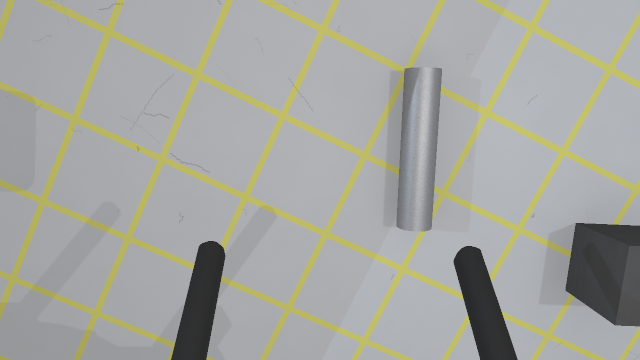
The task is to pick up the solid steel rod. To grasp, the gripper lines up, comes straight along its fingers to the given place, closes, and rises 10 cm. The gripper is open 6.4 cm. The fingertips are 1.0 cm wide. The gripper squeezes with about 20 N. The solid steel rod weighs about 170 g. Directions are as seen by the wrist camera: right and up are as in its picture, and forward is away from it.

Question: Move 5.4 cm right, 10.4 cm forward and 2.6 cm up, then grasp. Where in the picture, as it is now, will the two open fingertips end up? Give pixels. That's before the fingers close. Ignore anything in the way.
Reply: (373, 166) and (494, 169)

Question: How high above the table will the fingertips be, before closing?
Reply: 0.6 cm

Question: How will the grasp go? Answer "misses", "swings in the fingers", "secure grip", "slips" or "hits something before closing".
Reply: secure grip
